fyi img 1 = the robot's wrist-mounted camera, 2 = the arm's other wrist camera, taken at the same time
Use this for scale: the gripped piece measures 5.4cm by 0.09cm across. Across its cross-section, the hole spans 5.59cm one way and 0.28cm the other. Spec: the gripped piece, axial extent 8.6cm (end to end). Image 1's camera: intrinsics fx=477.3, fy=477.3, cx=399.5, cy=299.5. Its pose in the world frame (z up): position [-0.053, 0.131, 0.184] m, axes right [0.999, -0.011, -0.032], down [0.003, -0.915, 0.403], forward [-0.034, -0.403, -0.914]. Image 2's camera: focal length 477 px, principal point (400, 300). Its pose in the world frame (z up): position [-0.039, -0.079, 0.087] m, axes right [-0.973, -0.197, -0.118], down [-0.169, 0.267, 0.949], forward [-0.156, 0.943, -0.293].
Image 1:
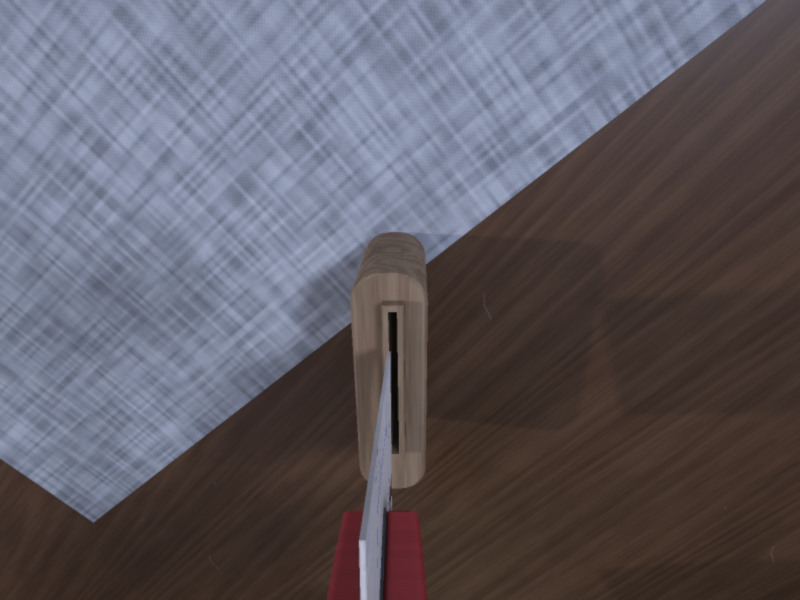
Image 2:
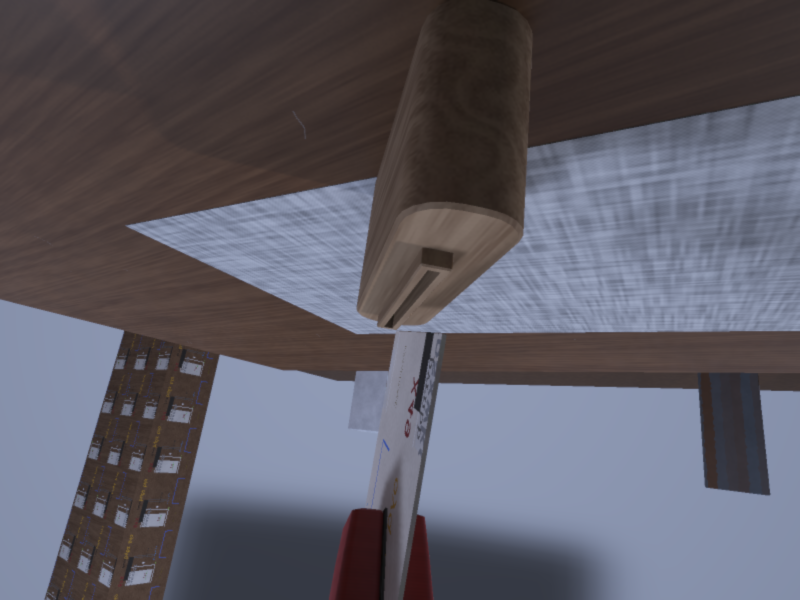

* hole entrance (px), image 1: (394, 388)
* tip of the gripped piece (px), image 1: (389, 431)
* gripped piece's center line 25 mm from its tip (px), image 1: (386, 473)
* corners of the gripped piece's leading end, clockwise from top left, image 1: (387, 355), (390, 355), (391, 502), (389, 502)
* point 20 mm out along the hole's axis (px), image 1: (391, 427)
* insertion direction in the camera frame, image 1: [0.03, -0.40, 0.91]
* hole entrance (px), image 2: (406, 305)
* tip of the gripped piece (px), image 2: (415, 331)
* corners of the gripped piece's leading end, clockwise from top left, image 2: (396, 330), (440, 332), (445, 333), (399, 330)
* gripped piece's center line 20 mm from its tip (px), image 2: (401, 415)
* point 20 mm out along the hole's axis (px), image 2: (397, 380)
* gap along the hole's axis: 0.9 cm
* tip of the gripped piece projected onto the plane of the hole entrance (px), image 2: (419, 295)
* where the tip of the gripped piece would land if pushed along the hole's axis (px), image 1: (391, 413)
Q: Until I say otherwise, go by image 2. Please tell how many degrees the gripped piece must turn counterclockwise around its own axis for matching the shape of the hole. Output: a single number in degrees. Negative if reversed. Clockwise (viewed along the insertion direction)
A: 0
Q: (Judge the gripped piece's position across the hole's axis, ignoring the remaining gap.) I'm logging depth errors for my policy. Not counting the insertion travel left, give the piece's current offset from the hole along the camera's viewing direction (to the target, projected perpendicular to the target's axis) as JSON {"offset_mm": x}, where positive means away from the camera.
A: {"offset_mm": -10}
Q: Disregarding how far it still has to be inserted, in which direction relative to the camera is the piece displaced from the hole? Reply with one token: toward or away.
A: toward
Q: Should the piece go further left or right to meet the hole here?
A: left
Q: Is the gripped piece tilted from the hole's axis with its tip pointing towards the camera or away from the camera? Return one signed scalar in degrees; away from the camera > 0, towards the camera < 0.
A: -12
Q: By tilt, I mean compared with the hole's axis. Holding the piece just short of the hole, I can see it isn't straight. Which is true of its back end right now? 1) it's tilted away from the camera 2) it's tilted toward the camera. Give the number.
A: 1
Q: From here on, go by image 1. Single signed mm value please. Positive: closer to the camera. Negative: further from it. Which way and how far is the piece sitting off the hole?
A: -10
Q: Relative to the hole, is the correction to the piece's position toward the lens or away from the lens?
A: Toward the lens
